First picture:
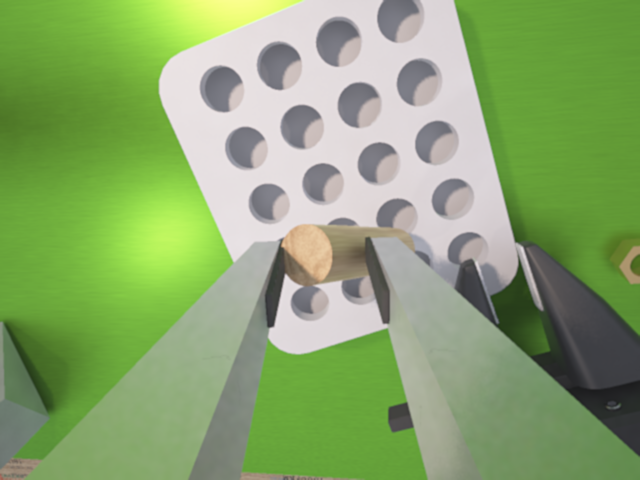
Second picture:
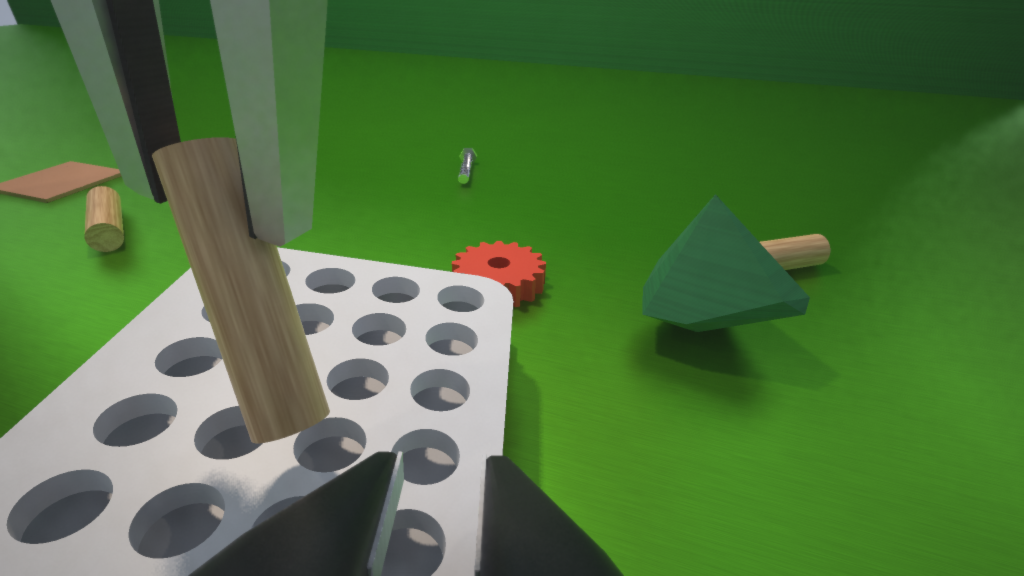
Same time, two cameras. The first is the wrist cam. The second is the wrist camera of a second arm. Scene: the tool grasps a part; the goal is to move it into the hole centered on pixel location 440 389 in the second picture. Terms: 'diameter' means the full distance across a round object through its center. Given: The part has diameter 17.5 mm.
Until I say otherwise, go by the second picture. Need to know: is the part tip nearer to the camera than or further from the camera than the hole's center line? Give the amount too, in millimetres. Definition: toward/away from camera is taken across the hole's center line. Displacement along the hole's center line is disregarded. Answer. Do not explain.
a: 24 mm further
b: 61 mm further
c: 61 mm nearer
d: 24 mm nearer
d

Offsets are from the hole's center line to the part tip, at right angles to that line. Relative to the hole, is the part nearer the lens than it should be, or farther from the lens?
Nearer

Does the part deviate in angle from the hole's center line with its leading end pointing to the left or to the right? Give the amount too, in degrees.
Right, 16 deg

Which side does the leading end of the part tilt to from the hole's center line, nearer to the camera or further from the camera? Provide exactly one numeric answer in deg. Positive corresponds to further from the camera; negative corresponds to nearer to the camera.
-30

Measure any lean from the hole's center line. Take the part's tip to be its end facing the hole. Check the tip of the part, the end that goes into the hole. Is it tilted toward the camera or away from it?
Toward the camera
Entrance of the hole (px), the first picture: [436, 143]
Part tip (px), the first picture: [394, 249]
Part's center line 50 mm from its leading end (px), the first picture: [330, 253]
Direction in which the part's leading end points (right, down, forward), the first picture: [0.52, -0.02, 0.85]
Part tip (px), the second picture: [291, 424]
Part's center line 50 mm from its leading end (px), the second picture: [220, 212]
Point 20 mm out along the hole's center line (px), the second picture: [445, 336]
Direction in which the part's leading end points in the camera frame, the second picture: [0.26, 0.96, 0.13]
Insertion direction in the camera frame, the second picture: [-0.14, 0.83, 0.54]
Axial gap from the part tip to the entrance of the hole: 14 mm
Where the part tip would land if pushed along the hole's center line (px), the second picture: [296, 465]
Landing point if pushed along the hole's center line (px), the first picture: [389, 239]
